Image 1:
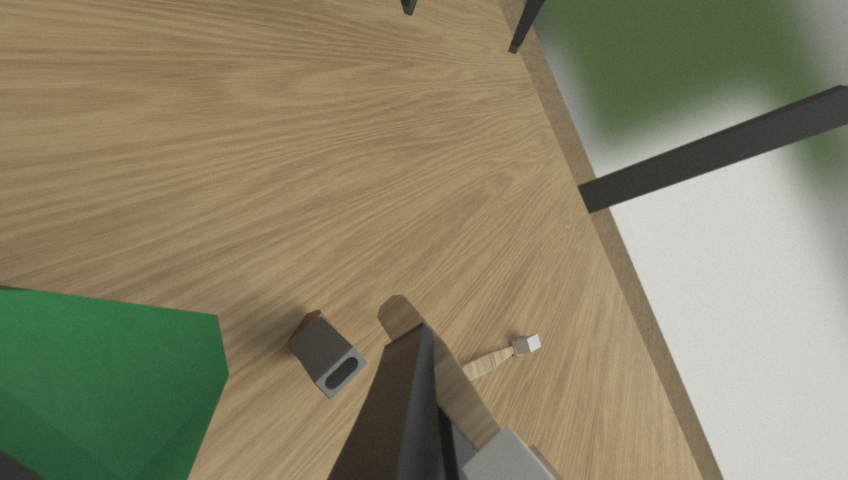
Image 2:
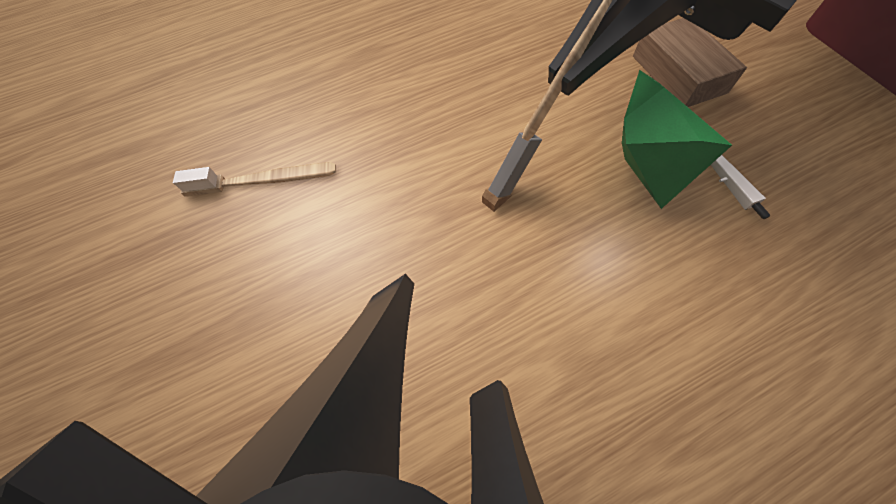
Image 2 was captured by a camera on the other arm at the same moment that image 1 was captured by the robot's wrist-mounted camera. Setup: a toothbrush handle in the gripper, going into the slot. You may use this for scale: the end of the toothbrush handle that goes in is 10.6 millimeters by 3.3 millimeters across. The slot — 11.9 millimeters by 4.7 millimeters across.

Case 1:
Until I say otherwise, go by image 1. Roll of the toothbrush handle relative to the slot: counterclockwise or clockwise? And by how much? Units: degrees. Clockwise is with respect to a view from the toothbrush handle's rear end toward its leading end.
counterclockwise, 4°
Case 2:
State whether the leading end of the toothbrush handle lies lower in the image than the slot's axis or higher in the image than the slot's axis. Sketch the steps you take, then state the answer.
Leading end at (388, 302), slot at (341, 373)
Gap along the axis ≈ 2.4 mm
Pushed straight in, it lands at (385, 301)
Its miss has a component of 65.0 px up in the image
Scale that way ≈ 3.17 px/mm
Offset = 65.0 / 3.17 = 20.5 mm
So: higher
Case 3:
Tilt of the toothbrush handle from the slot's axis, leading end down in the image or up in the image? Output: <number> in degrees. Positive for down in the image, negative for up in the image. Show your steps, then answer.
Leading end at (388, 302)
50 mm back along its center line: (454, 392)
If it were straight, that would be at (481, 355)
The difference has a component of 33.5 px down in the image
At about 4.63 px/mm, that's 33.5 / 4.63 = 7.2 mm
Its rear end leans asin(7.2 / 50) = 8° that way, so its leading end points up in the image
So: -8
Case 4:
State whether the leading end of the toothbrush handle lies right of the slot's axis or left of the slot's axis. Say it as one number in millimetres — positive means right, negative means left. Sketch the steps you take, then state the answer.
Leading end at (388, 302), slot at (341, 373)
Gap along the axis ≈ 2.4 mm
Pushed straight in, it lands at (385, 301)
Its miss has a component of 44.8 px right
Scale that way ≈ 3.14 px/mm
Offset = 44.8 / 3.14 = 14.3 mm
So: 14.3
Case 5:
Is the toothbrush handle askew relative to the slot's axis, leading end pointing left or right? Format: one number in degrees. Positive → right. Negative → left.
7
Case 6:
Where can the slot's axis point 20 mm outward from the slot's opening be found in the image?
(364, 400)
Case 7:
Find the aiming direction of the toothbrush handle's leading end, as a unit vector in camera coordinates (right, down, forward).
[-0.34, -0.25, 0.91]
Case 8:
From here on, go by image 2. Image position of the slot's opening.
(531, 135)
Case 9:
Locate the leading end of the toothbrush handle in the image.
(525, 139)
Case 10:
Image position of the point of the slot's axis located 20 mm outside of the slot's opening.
(551, 100)
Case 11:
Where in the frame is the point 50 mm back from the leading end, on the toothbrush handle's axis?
(587, 35)
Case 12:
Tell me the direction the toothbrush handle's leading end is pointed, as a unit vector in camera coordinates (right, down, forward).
[-0.47, 0.80, 0.37]
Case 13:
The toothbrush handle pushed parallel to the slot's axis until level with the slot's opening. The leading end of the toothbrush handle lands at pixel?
(522, 144)
